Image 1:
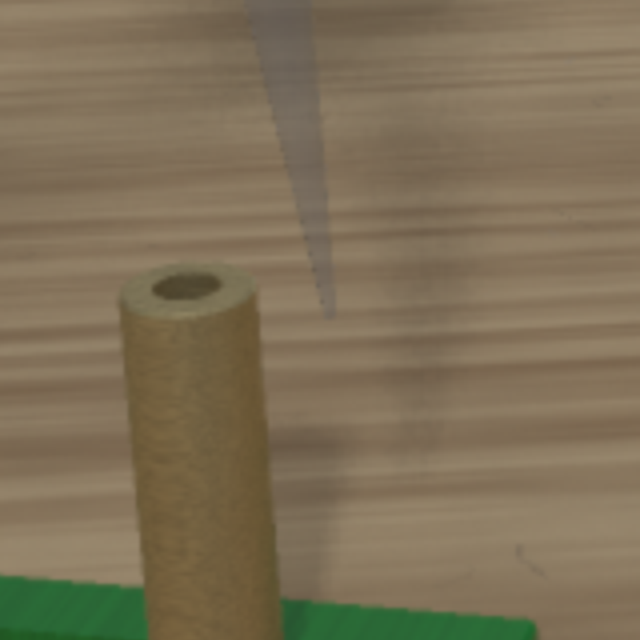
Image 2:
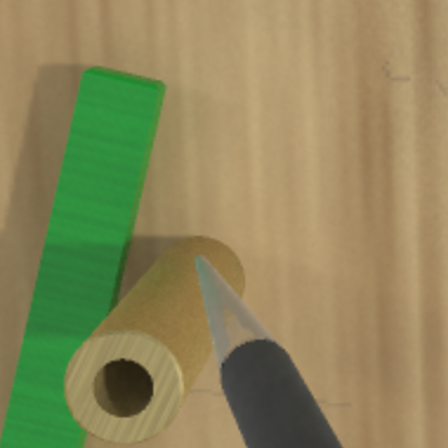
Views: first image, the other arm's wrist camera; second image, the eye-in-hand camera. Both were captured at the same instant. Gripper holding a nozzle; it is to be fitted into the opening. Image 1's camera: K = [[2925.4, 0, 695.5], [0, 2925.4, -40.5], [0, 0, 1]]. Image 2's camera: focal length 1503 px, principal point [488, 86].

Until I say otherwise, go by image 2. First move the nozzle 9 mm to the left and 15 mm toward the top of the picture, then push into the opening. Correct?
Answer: No. That move goes the wrong way. Swing the nozzle's back end 16° to the left and 3° toward the top of the picture, pivoting on its tip. Move the nozzle 9 mm to the left and 15 mm toward the bottom of the picture. Then slide it straight in.
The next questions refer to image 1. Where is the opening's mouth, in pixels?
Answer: [187, 286]
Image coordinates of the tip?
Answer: [330, 315]
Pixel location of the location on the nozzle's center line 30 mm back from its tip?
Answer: [289, 67]
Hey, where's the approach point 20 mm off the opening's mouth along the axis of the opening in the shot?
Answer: [171, 101]
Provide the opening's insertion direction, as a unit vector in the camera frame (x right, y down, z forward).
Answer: [0.03, 0.96, 0.29]
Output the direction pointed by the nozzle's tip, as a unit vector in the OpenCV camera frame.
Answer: [0.06, 0.83, 0.55]
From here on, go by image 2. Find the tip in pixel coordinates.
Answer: [200, 260]
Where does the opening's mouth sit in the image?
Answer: [123, 388]
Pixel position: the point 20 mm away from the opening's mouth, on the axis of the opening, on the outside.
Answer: [82, 446]
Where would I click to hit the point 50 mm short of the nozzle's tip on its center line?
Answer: [273, 408]
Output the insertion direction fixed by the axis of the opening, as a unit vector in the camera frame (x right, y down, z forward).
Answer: [-0.03, -0.10, 0.99]
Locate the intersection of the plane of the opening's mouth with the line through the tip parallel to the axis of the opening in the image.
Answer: [200, 259]
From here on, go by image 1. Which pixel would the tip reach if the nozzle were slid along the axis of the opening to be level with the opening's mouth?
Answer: [330, 318]
